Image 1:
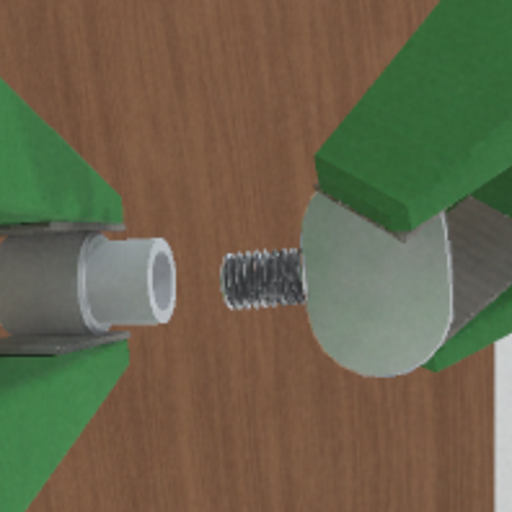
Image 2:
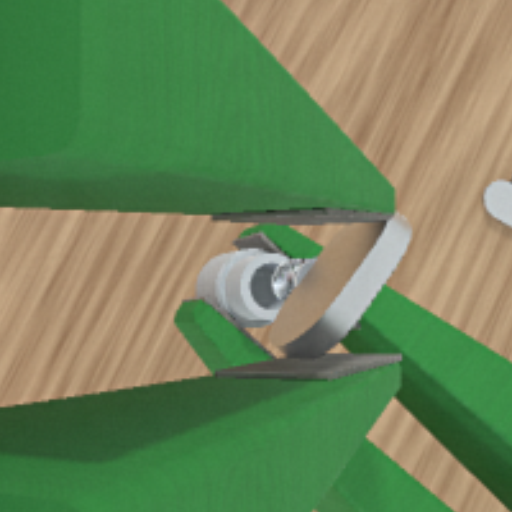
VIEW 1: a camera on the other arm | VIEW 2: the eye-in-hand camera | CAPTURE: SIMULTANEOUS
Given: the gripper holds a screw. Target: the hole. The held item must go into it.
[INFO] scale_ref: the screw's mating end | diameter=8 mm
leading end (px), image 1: [228, 281]
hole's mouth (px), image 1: [162, 280]
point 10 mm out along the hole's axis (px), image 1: [230, 278]
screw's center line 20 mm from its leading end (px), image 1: [370, 270]
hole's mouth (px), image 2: [272, 286]
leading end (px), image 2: [292, 281]
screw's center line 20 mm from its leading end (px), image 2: [337, 282]
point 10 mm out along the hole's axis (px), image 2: [292, 284]
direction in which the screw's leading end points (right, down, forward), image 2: [-0.32, 0.01, 0.95]
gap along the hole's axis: 9.5 mm
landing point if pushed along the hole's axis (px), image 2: [273, 284]
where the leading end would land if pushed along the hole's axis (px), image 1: [163, 284]
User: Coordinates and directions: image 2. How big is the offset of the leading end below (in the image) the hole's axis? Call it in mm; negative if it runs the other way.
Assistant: -0.4
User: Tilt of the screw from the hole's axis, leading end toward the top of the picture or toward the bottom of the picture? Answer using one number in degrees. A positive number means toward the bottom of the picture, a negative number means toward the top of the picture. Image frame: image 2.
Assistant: -2
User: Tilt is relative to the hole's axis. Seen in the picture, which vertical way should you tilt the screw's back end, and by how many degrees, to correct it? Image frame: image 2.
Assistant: Up, 2°
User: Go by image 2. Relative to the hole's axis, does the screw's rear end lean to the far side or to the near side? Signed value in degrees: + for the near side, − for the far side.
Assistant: 1
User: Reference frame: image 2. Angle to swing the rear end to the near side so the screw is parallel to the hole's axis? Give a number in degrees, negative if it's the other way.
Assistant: -1
